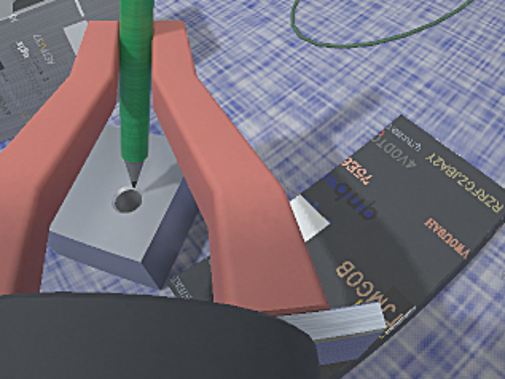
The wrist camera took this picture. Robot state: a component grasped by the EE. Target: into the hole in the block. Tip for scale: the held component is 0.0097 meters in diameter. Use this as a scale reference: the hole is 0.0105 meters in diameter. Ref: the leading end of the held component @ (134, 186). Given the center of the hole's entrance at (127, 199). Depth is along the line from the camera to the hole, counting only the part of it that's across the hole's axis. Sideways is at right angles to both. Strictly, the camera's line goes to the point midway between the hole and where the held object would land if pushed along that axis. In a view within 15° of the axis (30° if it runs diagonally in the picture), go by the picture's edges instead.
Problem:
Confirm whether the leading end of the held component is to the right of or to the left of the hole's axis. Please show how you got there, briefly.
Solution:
Bottom at (134, 186), hole at (127, 199)
Gap along the axis ≈ 5.0 mm
Pushed straight in, it lands at (138, 194)
Its miss has a component of 11.8 px right
Scale that way ≈ 2.69 px/mm
Offset = 11.8 / 2.69 = 4.4 mm
Answer: right

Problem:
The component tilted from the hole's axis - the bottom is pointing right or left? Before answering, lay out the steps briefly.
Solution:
Bottom at (134, 186)
50 mm back along its center line: (135, 74)
If it were straight, that would be at (83, 91)
The difference has a component of 53.8 px right
At about 3.33 px/mm, that's 53.8 / 3.33 = 16.2 mm
Its upper end leans asin(16.2 / 50) = 19° that way, so its bottom points left
Answer: left

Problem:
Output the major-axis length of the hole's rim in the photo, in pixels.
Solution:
28

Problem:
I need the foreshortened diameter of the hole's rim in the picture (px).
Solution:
22

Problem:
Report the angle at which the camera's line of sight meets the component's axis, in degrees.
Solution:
42

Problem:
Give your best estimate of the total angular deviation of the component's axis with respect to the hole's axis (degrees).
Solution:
19
